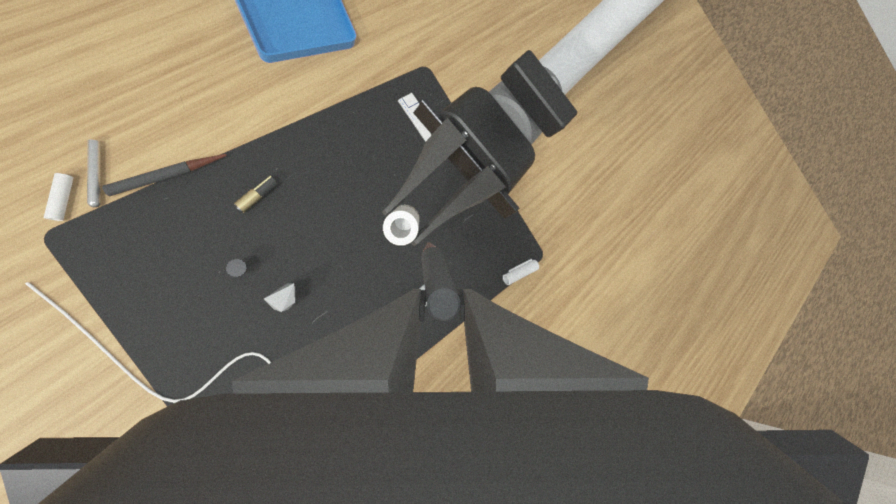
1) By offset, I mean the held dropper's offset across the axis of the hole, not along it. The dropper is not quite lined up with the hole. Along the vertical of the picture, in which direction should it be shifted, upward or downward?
Upward
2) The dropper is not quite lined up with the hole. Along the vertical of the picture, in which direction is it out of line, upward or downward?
Downward
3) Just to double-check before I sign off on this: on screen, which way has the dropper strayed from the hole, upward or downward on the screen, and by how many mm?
Downward, 9.0 mm
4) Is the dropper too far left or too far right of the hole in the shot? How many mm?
Right, 18.8 mm
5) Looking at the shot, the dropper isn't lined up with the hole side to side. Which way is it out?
Right
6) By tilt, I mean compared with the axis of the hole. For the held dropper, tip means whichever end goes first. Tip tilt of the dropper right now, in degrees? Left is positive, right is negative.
+2°
